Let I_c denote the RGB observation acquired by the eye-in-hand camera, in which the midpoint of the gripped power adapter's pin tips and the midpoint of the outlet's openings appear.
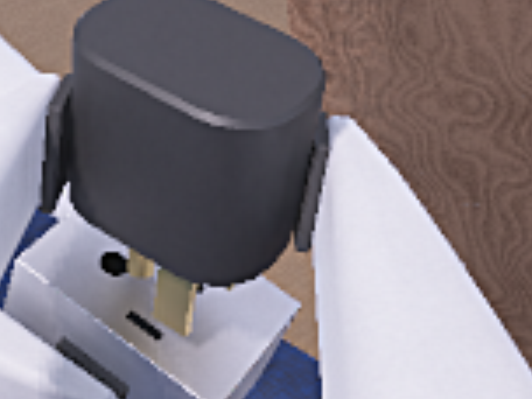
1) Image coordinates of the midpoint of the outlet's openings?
(141, 284)
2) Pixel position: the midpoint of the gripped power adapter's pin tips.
(168, 287)
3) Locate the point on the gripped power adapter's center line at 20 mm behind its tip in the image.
(180, 197)
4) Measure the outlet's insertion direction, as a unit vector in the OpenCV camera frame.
[-0.25, 0.66, 0.71]
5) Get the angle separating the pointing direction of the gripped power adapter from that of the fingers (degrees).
74
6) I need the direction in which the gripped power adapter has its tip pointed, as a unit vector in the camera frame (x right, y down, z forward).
[-0.09, 0.75, 0.65]
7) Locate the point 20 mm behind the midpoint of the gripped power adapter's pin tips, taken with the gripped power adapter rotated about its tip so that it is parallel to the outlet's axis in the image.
(201, 211)
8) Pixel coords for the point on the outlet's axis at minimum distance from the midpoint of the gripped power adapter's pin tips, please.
(146, 271)
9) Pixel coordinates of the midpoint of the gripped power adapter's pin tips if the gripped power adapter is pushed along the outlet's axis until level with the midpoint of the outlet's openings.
(163, 299)
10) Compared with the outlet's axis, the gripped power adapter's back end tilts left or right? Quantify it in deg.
11 degrees left
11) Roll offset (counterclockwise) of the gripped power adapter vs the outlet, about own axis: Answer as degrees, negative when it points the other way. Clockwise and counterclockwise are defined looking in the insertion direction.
-3
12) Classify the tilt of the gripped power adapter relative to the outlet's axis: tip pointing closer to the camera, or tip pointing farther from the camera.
Closer
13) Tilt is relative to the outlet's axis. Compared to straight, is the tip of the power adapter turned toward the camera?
Yes
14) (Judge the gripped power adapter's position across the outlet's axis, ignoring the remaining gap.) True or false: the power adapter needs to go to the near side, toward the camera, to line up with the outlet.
False
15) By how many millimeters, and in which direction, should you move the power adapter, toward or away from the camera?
1.3 mm away from the camera
